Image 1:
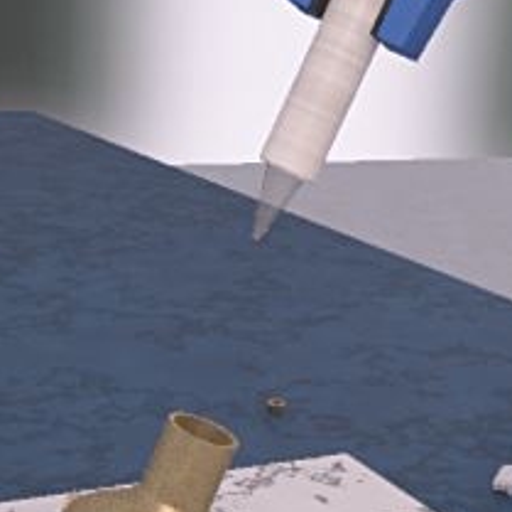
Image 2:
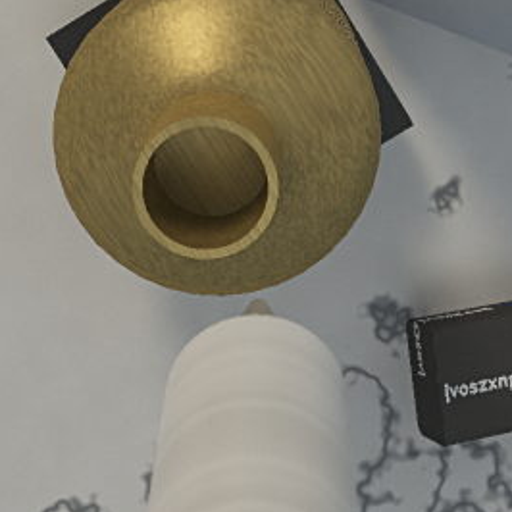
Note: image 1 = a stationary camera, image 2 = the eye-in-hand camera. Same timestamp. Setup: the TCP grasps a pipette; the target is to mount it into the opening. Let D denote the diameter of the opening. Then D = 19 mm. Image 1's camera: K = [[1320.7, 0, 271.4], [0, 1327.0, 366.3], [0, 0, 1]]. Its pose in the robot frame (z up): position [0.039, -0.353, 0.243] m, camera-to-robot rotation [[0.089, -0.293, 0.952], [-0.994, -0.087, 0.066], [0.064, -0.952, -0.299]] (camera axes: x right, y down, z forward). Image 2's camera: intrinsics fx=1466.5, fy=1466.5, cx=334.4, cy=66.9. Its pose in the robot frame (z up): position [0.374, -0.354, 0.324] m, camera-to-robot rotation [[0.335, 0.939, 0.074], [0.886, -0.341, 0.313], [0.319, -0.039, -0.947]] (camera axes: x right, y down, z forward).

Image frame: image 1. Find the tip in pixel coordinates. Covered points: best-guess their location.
(254, 239)
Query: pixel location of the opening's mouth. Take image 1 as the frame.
(203, 430)
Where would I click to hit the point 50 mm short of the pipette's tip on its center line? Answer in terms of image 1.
(329, 76)
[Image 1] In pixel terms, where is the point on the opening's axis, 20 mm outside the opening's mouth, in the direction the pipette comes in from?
(230, 369)
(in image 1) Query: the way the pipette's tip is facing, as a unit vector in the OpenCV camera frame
[-0.42, 0.90, 0.14]
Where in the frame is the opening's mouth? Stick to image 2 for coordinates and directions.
(205, 188)
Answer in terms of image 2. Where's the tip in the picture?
(258, 308)
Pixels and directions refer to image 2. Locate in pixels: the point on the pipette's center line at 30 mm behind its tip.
(254, 439)
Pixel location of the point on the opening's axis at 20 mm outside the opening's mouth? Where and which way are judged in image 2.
(197, 221)
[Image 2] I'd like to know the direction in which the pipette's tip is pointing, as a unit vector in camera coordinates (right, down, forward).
[-0.04, -0.24, 0.97]
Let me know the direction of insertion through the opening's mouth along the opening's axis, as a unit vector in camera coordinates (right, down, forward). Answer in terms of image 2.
[-0.03, -0.14, 0.99]
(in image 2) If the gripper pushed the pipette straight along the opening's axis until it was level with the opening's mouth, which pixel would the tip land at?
(265, 192)
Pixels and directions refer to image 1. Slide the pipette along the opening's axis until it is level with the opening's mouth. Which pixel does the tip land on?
(179, 415)
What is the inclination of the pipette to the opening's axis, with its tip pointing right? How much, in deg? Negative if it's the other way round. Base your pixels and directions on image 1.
-2
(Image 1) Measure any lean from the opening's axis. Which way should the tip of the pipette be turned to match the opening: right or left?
Right
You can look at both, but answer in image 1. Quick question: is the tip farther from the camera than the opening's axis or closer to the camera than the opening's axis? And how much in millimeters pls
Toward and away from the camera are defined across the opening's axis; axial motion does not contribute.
farther, 3.7 mm
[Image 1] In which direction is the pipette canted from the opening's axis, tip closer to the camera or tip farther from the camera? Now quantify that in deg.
closer, 6°
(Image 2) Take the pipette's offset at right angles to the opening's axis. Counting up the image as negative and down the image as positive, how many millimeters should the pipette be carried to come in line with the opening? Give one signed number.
-0.7 mm
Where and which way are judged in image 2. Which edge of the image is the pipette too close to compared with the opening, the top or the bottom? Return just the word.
bottom
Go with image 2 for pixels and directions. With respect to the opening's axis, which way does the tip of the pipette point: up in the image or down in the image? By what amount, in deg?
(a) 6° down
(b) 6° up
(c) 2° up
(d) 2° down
b
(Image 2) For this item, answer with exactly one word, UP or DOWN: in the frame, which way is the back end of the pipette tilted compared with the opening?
DOWN
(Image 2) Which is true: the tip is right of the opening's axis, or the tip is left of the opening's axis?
right
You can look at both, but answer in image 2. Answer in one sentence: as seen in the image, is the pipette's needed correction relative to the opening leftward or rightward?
Its needed correction is leftward.
